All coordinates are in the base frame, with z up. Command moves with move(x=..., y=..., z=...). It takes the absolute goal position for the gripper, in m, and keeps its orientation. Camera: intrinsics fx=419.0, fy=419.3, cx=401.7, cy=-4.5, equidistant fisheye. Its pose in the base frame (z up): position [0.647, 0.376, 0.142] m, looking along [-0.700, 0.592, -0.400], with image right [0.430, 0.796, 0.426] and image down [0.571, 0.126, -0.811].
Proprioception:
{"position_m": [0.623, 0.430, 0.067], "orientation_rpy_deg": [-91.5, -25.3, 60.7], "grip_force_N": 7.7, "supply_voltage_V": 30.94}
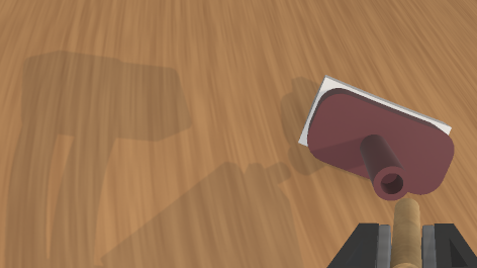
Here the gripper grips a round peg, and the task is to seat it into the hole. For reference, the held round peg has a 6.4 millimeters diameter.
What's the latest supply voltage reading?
30.94 V
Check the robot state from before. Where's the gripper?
[0.623, 0.430, 0.067]
